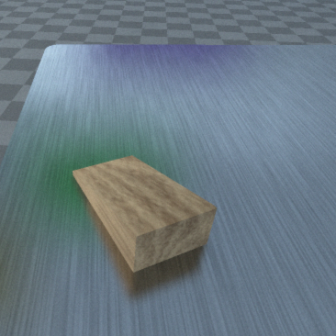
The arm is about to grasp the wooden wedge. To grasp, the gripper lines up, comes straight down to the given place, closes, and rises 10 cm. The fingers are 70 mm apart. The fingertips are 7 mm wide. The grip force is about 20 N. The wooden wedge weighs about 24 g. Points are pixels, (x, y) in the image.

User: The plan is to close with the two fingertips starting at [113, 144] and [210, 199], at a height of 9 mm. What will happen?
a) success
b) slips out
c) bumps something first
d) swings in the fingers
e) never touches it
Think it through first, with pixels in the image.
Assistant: Way in: clear.
The fingers overlap it by 2 mm from their tips.
They meet a corner or a slope.
That's too steep for friction to hold.
Answer: b
